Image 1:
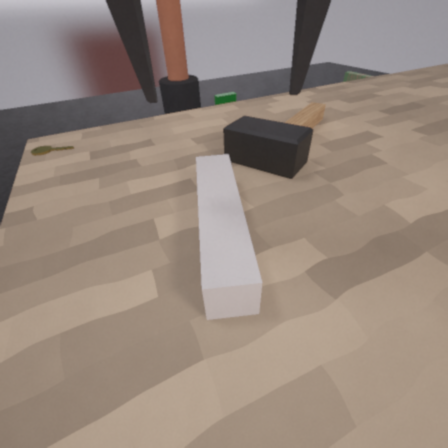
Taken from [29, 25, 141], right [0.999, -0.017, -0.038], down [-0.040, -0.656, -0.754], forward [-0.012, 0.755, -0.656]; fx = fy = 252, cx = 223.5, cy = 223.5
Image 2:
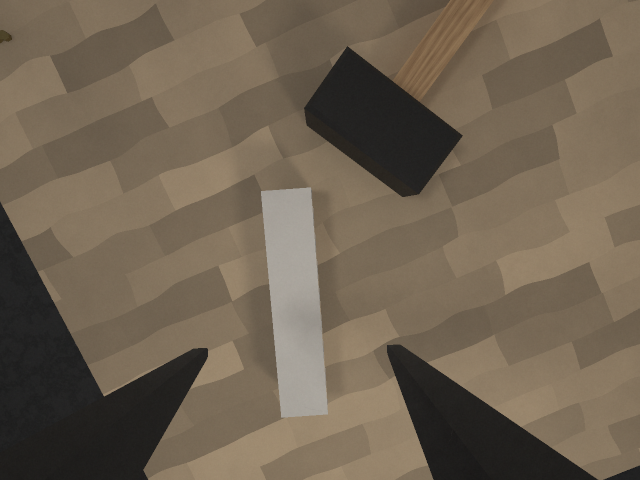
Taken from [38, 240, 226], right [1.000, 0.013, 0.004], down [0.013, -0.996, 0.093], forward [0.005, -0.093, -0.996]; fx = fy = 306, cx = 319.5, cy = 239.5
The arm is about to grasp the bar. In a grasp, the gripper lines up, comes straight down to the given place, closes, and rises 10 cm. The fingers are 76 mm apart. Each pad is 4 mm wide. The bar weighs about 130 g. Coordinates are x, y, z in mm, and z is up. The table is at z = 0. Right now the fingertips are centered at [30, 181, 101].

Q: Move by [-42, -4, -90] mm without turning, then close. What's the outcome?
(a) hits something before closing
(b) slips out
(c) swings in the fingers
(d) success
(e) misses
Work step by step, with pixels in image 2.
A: Open fingertips: [194, 299] and [300, 297]
Their height above the table: 11 mm
Way in: a finger hits the bar at [298, 303].
Answer: a
